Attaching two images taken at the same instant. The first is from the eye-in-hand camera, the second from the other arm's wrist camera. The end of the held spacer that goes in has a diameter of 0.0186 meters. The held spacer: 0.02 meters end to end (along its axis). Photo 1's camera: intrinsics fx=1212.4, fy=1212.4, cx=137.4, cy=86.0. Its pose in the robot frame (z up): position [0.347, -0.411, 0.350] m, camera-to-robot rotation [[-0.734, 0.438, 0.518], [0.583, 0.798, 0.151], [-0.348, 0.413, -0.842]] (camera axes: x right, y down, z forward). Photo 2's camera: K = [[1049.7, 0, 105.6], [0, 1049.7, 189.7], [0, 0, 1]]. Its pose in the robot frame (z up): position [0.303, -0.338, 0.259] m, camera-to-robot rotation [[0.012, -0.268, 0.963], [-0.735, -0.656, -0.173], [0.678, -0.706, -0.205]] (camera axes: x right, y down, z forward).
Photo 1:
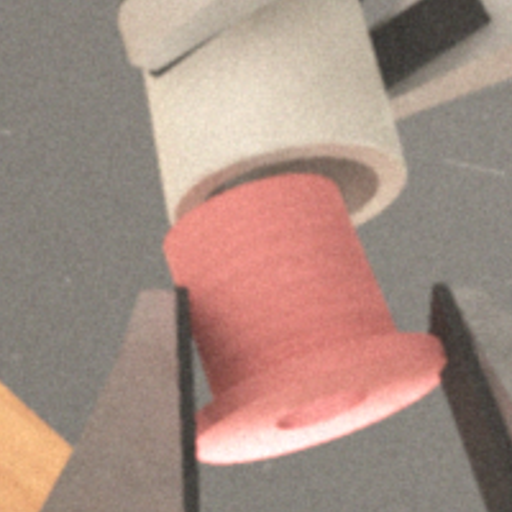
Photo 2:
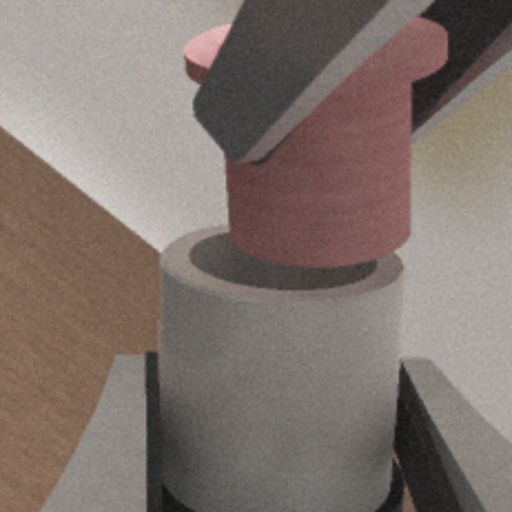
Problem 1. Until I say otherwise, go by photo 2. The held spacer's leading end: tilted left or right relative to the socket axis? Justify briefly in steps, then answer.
Leading end at (318, 228)
10 mm back along its center line: (315, 137)
If it were straight, that would be at (323, 134)
The difference has a component of 8.1 px left
At about 10.08 px/mm, that's 8.1 / 10.08 = 0.8 mm
Its tail end leans asin(0.8 / 10) = 5° that way, so its leading end points right
Answer: right

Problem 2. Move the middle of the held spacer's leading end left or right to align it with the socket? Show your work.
Leading end at (318, 228), socket at (281, 257)
Gap along the axis ≈ 2.3 mm
Pushed straight in, it lands at (317, 249)
Its miss has a component of 35.6 px right
Scale that way ≈ 9.81 px/mm
Offset = 35.6 / 9.81 = 3.6 mm
Answer: left

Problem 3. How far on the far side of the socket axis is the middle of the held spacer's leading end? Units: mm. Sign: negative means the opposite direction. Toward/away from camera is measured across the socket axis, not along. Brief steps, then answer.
Photo 2: leading end at (318, 228), socket at (281, 257)
Photo 1: leading end at (251, 221), socket at (288, 201)
Let g be the gap along the axis, d the offset away from photo 2's camera, and s the offset to the right in photo 2
s ≈ 3.6 mm
In photo 2 it looks 3.2 mm out along the axis: 0.95 g + 0.32 d - 0.01 s = 3.2
In photo 1 it looks -4.1 mm across the axis (right is positive): -0.94 d - 0.35 s = -4.1
Solving: g = 2.4 mm, d = 3.0 mm
Answer: +3.0

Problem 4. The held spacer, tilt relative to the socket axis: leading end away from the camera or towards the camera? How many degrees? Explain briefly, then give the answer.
If it were straight, the held spacer would be seen about 73° from end-on
It's seen about 66° from end-on
Its tail end leans 73 - 66 = 7° towards the camera, so its leading end points away from the camera
Answer: 7° away

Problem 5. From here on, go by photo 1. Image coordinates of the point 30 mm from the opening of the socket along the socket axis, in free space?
(356, 497)

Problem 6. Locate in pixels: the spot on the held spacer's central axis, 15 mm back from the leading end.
(302, 359)

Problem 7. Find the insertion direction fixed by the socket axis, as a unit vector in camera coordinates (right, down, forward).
[-0.14, -0.85, 0.51]

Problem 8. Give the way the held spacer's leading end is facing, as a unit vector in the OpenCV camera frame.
[-0.28, -0.82, 0.49]

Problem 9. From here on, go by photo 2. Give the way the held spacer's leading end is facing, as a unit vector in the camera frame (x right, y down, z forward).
[0.10, 0.93, 0.36]

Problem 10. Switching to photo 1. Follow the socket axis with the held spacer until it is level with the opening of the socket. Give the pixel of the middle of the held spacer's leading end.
(246, 200)

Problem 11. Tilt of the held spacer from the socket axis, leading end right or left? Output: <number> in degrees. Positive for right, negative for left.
-8

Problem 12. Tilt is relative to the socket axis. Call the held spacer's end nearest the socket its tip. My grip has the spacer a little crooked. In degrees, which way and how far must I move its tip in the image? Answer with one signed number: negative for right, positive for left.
-8°

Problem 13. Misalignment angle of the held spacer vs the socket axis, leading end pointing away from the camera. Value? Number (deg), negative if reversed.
-2
